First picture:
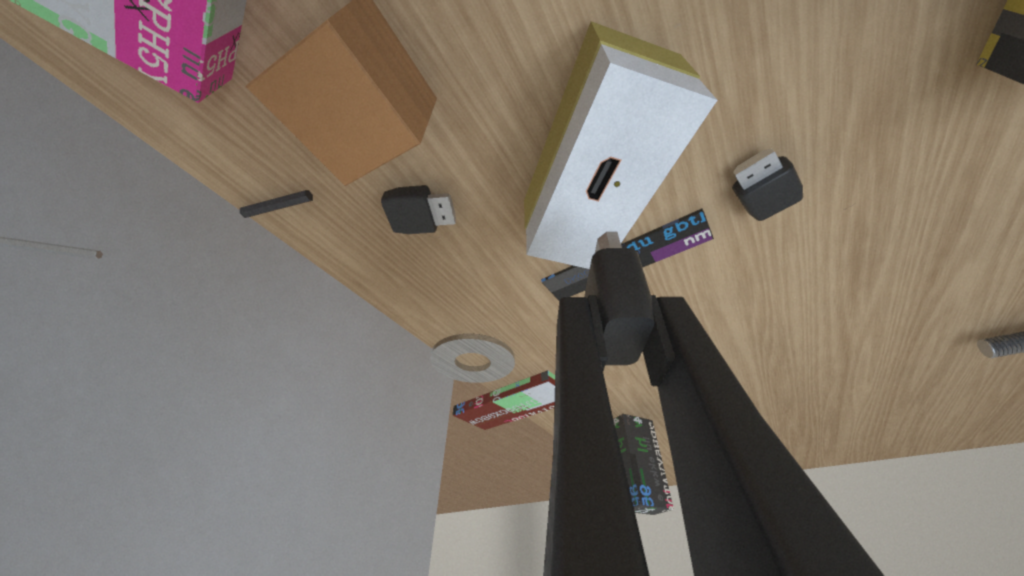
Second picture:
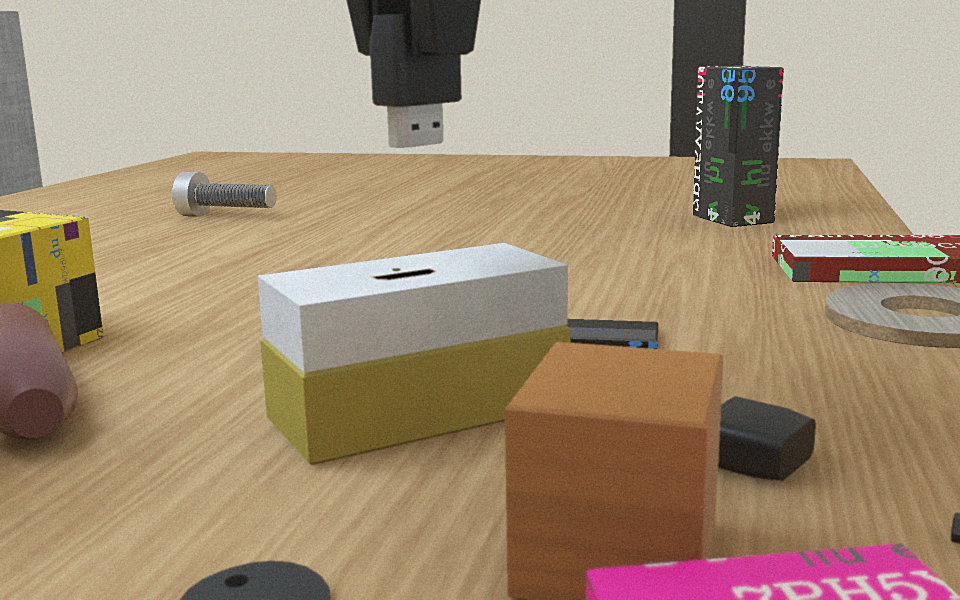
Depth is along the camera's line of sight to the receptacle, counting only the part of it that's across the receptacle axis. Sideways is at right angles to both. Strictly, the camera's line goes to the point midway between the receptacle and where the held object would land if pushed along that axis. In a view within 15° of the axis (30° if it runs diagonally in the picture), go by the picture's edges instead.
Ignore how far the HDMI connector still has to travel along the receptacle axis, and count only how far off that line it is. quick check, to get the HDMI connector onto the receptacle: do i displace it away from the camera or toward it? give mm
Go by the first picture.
toward the camera, 1 mm
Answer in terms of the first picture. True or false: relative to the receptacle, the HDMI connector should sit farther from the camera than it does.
False
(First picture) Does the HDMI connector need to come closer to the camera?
Yes.
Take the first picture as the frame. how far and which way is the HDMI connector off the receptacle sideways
4 mm left
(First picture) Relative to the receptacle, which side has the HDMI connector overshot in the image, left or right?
Left
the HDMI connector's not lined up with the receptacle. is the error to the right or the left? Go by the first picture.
to the left
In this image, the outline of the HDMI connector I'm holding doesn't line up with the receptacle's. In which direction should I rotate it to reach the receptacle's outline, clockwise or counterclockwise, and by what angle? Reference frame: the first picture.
Clockwise, 17°.
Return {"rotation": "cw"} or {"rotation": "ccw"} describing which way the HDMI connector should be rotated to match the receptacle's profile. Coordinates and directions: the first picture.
{"rotation": "cw"}
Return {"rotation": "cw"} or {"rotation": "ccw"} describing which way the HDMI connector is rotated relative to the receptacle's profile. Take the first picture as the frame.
{"rotation": "ccw"}
